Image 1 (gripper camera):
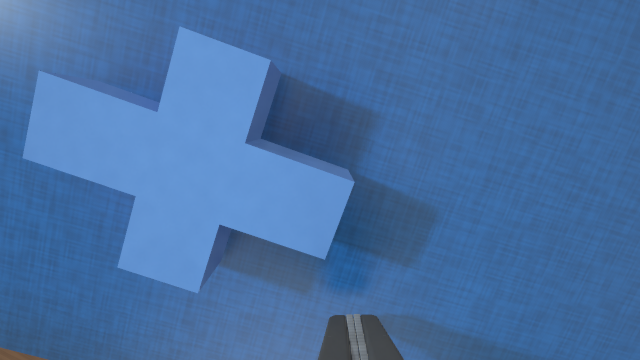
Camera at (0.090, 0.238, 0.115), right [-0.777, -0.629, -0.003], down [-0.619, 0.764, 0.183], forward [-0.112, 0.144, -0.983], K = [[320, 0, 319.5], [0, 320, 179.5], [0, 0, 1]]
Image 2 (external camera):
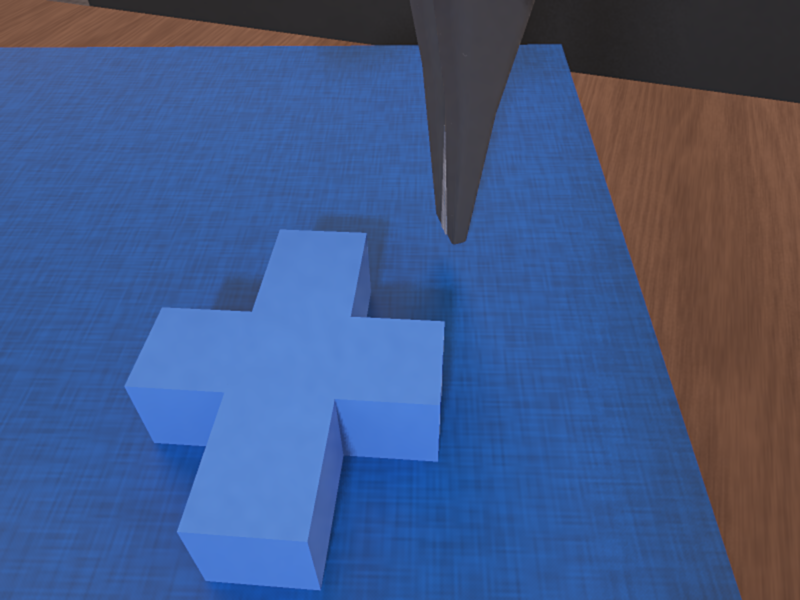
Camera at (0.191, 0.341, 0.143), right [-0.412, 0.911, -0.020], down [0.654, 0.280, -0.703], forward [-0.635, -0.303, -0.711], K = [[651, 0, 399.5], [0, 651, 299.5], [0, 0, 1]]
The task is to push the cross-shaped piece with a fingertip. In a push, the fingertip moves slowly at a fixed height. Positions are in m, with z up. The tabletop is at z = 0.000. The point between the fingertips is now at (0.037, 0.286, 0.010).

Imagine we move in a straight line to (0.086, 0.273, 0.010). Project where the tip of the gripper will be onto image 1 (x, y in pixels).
(264, 210)

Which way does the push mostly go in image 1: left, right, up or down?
up

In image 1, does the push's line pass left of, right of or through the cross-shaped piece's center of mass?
Right of it

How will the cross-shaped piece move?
It slides, and turns counterclockwise by about 10° (seen from above).

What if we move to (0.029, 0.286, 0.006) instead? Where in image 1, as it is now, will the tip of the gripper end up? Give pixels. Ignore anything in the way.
(368, 324)
